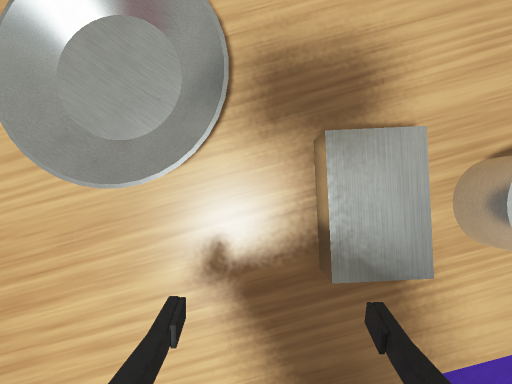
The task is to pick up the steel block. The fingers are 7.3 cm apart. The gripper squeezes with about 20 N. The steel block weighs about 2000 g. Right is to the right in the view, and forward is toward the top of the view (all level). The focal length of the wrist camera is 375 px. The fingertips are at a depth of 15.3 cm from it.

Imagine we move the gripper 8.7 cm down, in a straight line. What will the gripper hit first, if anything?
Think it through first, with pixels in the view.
Path of the gripper's tip: (275, 309) to (268, 267)
Height above the table: 11.9 cm to 3.2 cm
After 7.5 cm, a finger hits the steel block at (338, 280).
Answer: The steel block
